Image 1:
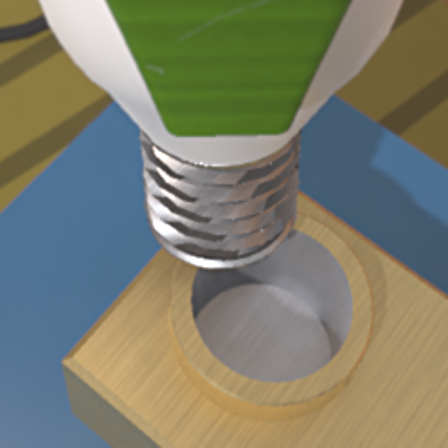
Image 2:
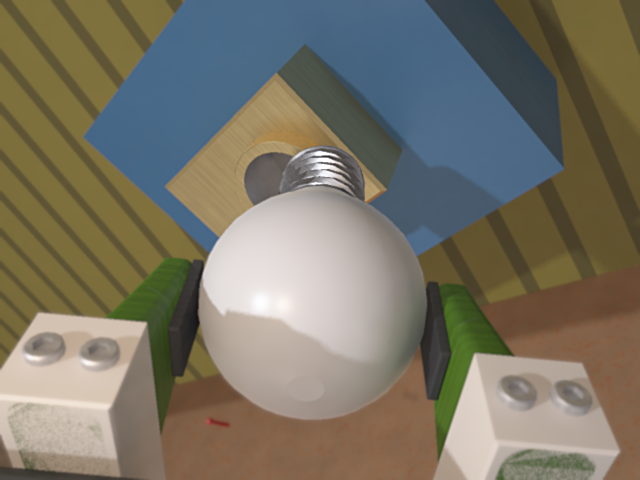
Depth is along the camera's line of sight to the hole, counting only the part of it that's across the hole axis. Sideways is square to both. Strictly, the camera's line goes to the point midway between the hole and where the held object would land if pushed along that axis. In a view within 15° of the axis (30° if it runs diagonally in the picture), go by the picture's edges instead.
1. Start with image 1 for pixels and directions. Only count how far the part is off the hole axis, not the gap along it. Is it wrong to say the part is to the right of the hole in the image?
Yes
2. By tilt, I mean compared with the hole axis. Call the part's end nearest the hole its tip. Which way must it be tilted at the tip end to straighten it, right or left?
left
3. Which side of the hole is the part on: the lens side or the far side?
the far side
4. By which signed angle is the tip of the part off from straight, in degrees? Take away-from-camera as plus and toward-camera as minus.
-13°
